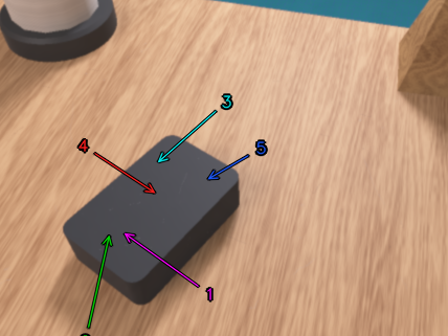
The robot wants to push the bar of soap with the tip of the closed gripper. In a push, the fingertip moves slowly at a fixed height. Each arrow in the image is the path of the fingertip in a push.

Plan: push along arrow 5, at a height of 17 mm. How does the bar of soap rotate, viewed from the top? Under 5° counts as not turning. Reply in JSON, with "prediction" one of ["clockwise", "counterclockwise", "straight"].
{"prediction": "straight"}
